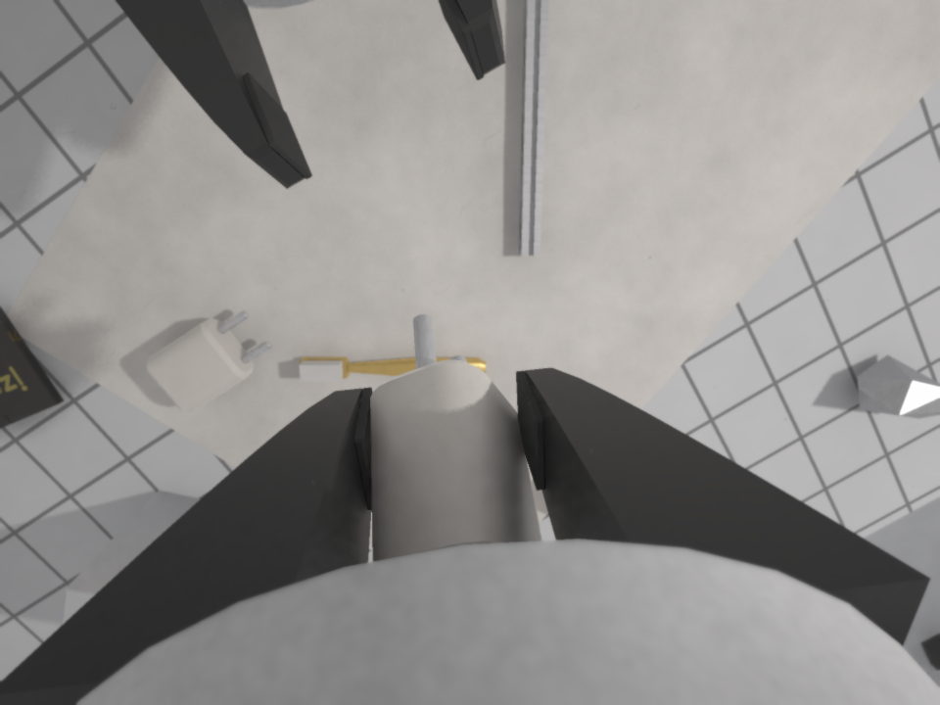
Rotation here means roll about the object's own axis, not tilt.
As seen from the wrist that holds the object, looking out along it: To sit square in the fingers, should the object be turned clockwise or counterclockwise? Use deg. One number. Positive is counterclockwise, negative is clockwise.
-22.7

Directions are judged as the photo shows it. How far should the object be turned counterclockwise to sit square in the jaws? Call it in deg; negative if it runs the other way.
-22.7

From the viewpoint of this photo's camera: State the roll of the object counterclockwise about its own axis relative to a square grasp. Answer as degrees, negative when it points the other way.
+22.7

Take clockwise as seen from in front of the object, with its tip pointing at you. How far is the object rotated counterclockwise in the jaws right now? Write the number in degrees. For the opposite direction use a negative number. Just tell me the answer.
-22.7
